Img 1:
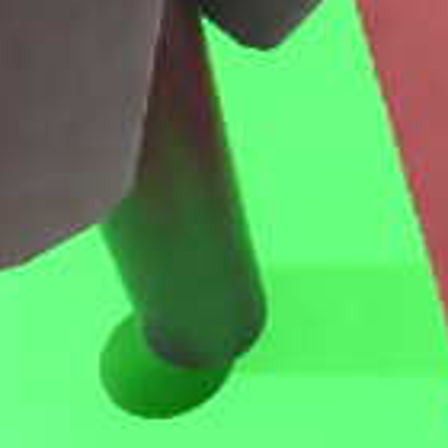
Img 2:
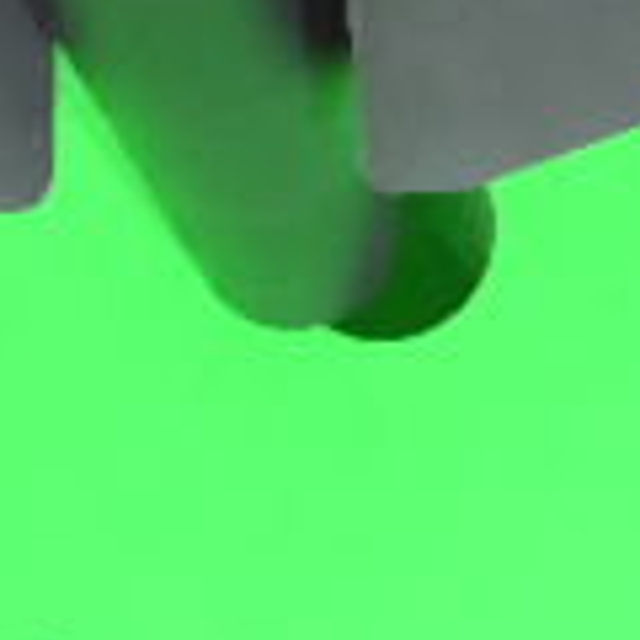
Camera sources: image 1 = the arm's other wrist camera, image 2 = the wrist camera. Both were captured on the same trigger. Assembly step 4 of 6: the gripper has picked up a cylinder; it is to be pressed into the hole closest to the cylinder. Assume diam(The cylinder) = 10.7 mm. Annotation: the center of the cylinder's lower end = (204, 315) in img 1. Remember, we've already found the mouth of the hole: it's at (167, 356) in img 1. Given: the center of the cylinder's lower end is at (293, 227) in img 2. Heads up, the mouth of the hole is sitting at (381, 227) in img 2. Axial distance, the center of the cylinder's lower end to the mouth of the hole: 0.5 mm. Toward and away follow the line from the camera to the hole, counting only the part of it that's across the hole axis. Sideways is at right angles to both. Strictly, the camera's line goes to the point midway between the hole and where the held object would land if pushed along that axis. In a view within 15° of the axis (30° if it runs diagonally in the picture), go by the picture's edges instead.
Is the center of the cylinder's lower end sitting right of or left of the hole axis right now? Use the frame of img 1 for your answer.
Right
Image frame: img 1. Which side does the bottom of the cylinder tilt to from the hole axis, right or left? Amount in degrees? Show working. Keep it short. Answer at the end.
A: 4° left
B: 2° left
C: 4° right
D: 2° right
Bottom at (204, 315)
20 mm back along its center line: (149, 144)
If it were straight, that would be at (130, 149)
The difference has a component of 19.4 px right
At about 14.91 px/mm, that's 19.4 / 14.91 = 1.3 mm
Its top leans asin(1.3 / 20) = 4° that way, so its bottom points left
So: A
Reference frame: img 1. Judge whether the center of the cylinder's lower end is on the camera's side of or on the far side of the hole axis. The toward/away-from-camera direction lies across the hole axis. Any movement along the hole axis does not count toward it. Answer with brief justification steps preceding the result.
Img 1: bottom at (204, 315), hole at (167, 356)
Img 2: bottom at (293, 227), hole at (381, 227)
Let g be the gap along the axis, d the offset away from img 1's camera, and s the offset to the right in img 1
s ≈ 4.3 mm
In img 1 it looks 1.6 mm out along the axis: 0.59 g + 0.81 d - 0.03 s = 1.6
In img 2 it looks 0.1 mm out along the axis: 0.24 g - 0.9 d + 0.36 s = 0.1
Solving: g = 0.5 mm, d = 1.7 mm
So: Far side
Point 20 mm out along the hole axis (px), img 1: (84, 200)
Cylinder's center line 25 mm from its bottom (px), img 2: (221, 42)
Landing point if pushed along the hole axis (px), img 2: (293, 230)
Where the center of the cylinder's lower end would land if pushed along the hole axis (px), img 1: (205, 318)
